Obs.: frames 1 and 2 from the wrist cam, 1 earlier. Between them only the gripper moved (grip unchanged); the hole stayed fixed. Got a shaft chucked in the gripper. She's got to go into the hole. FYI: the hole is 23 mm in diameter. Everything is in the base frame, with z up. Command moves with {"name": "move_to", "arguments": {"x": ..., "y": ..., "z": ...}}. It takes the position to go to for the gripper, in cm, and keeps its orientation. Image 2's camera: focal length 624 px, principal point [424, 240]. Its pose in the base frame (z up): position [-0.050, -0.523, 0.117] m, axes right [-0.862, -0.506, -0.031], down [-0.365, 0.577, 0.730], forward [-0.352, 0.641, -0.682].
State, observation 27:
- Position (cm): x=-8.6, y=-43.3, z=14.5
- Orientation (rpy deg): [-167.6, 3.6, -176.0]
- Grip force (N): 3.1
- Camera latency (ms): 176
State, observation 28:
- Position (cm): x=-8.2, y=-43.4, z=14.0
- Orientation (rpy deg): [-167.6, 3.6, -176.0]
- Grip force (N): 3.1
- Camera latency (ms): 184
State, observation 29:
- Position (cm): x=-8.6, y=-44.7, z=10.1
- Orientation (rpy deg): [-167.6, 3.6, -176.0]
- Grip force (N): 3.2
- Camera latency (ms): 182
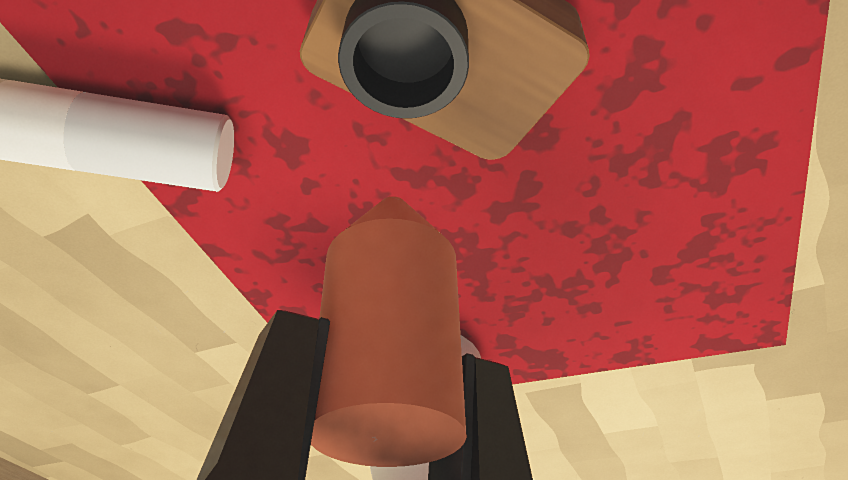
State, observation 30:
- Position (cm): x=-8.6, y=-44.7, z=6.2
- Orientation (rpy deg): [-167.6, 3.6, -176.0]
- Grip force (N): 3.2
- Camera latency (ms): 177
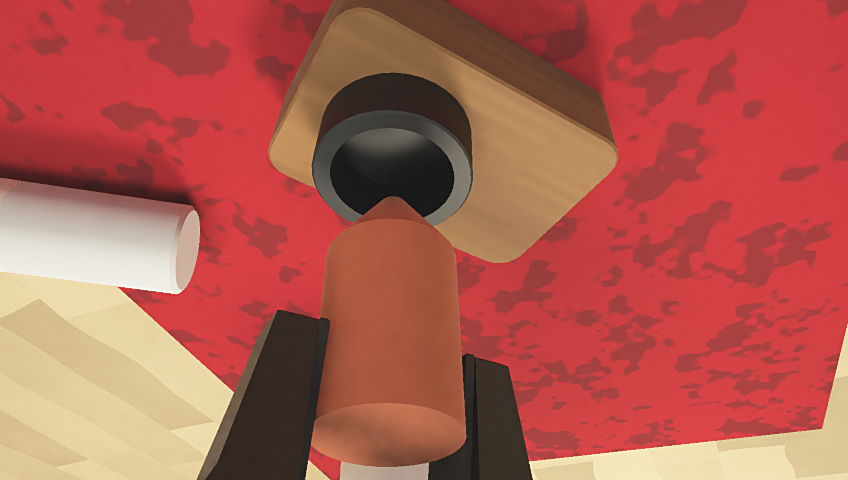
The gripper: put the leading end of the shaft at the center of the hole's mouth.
{"name": "move_to", "arguments": {"x": -8.3, "y": -45.2, "z": 6.1}}
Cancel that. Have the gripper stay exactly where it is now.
{"name": "move_to", "arguments": {"x": -8.6, "y": -44.7, "z": 6.2}}
